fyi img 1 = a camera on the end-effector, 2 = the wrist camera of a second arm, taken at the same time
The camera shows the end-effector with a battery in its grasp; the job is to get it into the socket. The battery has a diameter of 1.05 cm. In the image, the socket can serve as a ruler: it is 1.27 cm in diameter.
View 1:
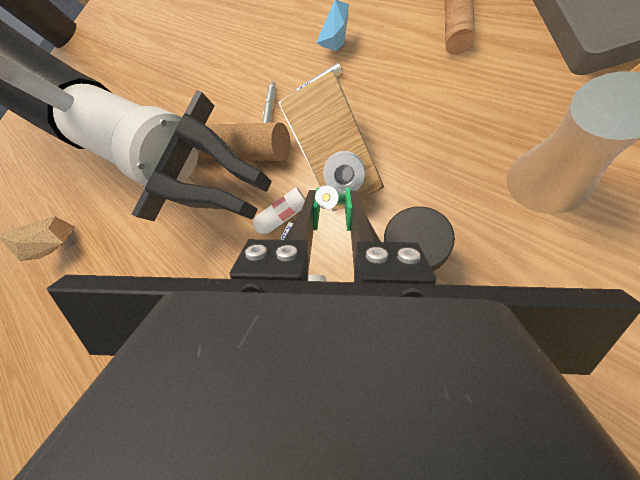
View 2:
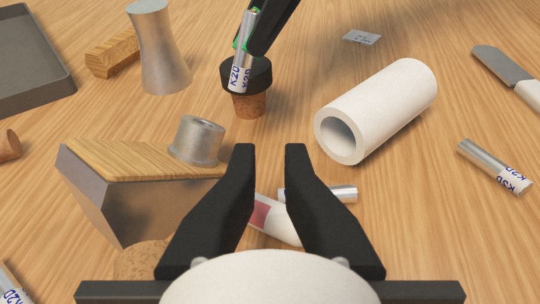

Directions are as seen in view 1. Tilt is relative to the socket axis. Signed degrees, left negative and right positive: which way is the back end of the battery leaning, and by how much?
-10°
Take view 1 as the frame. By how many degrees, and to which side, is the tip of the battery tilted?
10° to the right
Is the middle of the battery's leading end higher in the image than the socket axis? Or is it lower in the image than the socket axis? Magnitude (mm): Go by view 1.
12.0 mm lower
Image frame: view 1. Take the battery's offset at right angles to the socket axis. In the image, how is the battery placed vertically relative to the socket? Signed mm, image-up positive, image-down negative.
-12.0 mm
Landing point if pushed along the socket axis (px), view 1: x=342, y=193
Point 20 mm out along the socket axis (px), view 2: x=215, y=90
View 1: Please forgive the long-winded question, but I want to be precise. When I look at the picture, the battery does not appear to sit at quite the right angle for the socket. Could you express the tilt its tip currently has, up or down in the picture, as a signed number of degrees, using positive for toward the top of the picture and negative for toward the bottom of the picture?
-11°
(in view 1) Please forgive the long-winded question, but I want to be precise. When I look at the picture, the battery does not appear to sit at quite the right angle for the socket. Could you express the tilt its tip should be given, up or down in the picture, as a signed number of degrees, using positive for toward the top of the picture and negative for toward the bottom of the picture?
+11°
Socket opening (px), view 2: x=204, y=122
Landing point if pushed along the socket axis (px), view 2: x=223, y=128
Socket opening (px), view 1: x=344, y=175
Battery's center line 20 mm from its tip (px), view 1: x=336, y=198
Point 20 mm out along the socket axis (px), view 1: x=344, y=178
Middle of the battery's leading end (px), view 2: x=236, y=89
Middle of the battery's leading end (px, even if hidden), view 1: x=342, y=199
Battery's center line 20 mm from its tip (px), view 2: x=243, y=56
